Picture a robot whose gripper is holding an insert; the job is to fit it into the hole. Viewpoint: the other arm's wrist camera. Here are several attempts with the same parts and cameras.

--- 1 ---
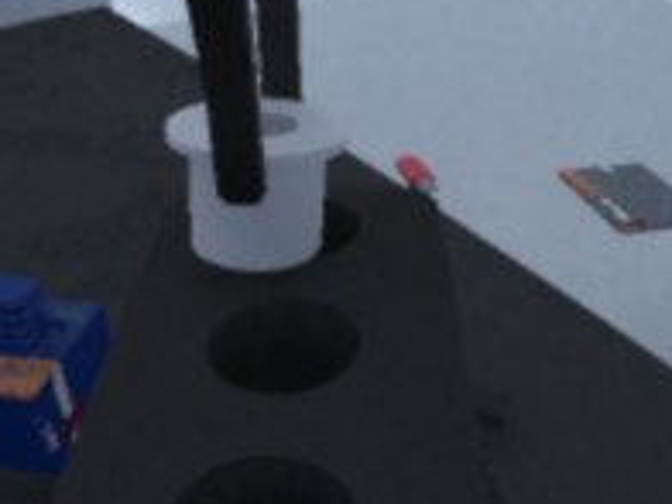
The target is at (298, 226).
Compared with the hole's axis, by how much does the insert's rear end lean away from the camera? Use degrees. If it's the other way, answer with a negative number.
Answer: 3.8
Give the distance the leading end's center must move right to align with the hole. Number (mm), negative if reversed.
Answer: 8.7
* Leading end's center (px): (256, 239)

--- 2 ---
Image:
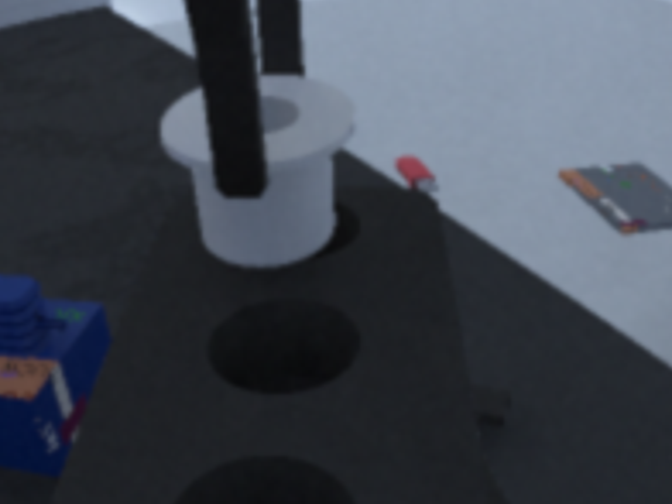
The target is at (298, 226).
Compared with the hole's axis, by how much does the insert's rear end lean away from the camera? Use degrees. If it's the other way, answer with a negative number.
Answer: -5.7
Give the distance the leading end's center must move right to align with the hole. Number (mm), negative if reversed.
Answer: 6.1
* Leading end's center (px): (267, 225)

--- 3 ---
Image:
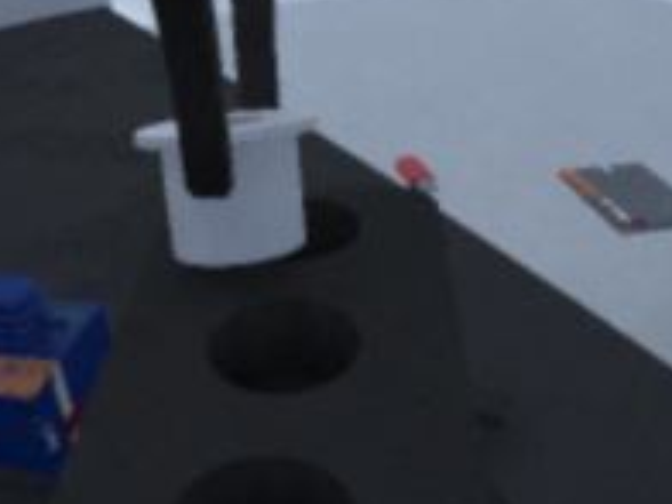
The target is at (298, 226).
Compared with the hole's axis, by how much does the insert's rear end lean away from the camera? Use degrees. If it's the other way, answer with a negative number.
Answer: 15.4
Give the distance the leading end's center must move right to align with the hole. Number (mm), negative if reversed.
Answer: 11.9
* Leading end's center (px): (239, 245)

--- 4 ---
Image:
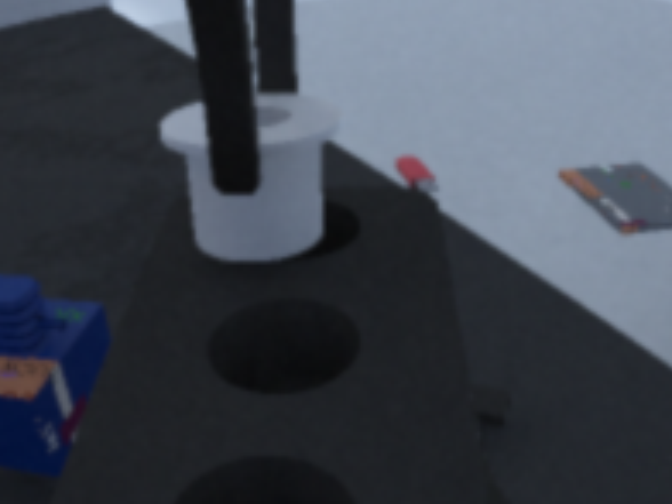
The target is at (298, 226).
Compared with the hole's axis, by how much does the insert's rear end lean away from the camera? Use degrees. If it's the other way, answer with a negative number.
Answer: 5.1
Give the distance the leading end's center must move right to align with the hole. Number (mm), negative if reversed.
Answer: 8.0
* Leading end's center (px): (259, 232)
